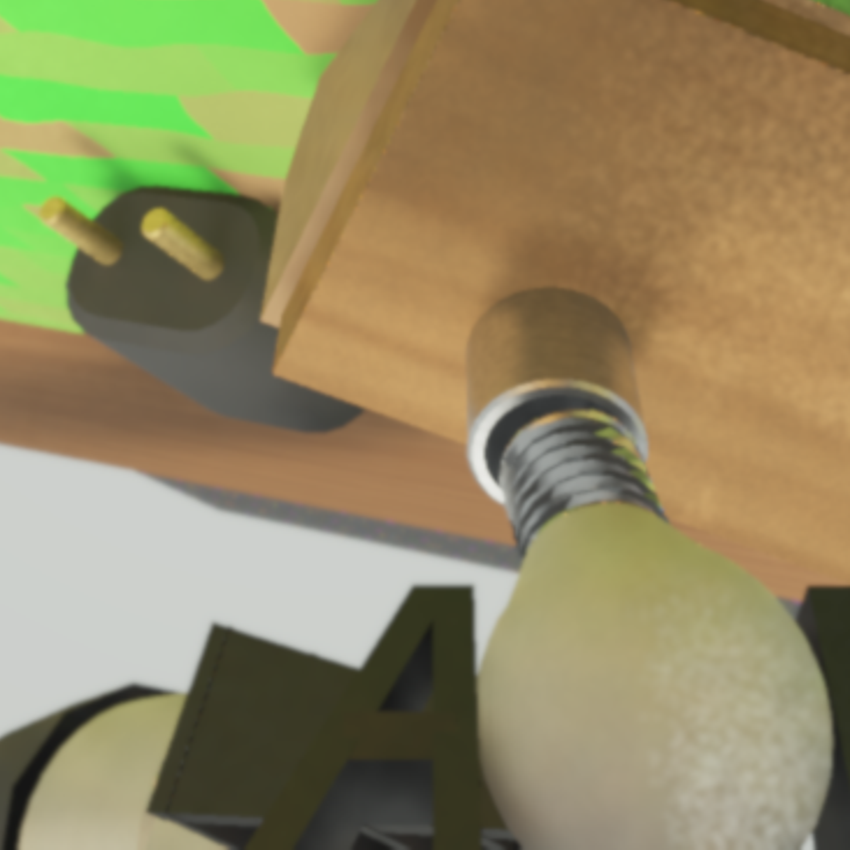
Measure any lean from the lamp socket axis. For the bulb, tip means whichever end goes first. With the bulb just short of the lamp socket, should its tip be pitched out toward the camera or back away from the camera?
Out toward the camera
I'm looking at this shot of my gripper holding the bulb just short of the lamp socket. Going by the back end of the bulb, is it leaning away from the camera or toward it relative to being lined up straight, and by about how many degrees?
Toward the camera, 3°
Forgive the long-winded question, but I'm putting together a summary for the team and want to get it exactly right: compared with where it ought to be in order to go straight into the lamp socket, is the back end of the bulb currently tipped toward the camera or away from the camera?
Toward
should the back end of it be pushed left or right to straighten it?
left
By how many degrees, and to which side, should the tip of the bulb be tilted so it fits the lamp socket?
8° to the right
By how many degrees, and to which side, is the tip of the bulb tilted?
8° to the left
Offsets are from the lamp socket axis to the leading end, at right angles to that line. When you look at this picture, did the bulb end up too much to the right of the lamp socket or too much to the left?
right
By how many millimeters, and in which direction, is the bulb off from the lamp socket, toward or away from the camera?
0.7 mm toward the camera
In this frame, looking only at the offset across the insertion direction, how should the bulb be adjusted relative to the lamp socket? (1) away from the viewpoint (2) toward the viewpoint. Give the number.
1
